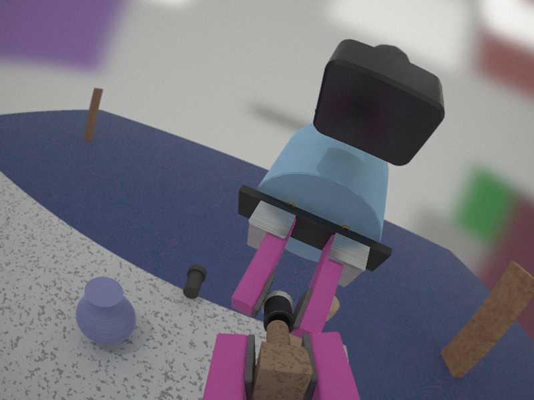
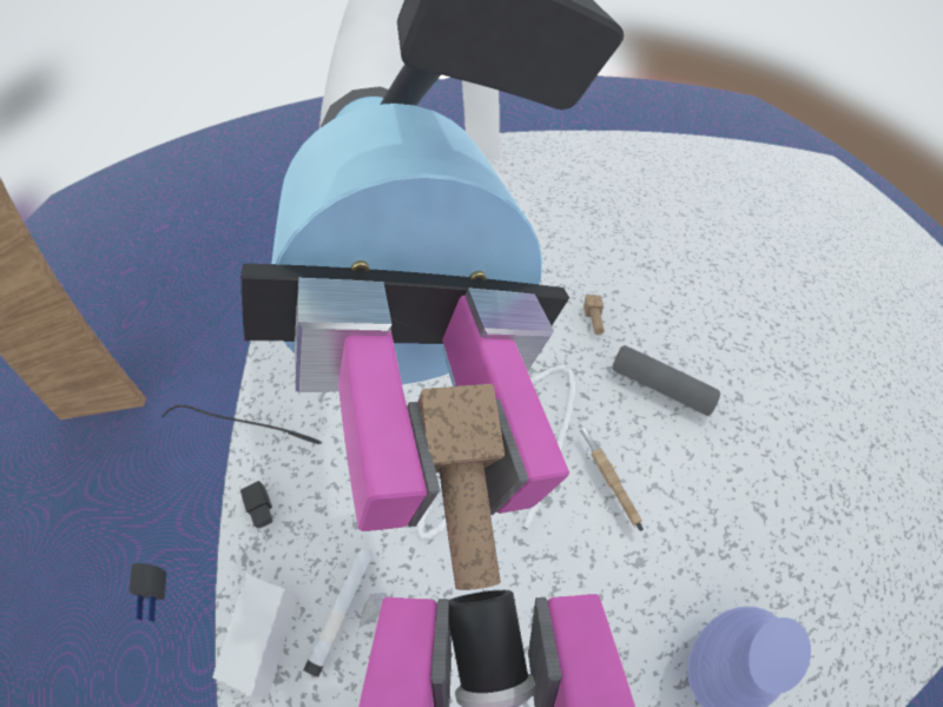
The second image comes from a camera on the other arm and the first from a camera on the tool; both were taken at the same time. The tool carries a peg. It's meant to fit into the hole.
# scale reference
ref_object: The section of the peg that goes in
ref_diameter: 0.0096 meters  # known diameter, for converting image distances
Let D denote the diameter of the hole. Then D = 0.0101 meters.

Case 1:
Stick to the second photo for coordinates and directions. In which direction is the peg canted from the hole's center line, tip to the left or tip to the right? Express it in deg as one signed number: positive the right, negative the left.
-1
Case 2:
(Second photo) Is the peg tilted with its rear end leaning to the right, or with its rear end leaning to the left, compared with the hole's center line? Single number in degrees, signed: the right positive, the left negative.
1
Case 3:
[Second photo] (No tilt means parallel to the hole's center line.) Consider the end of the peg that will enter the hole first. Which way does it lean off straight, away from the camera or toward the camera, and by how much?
Away from the camera, 2°
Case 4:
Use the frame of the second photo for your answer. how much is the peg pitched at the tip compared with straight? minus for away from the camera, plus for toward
-2°
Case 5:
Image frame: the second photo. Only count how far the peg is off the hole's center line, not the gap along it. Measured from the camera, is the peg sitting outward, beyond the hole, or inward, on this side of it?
Outward
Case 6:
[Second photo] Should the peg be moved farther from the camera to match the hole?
No
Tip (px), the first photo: (277, 329)
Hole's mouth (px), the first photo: (279, 324)
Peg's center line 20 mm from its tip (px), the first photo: (278, 352)
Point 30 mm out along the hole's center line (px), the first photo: (282, 363)
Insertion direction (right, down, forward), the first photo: [0.00, 0.00, 1.00]
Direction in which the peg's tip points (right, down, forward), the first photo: [0.01, 0.04, 1.00]
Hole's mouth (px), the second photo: (479, 596)
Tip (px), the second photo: (478, 585)
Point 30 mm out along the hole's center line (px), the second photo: (455, 457)
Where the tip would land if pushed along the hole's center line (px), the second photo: (479, 595)
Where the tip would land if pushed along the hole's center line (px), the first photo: (277, 327)
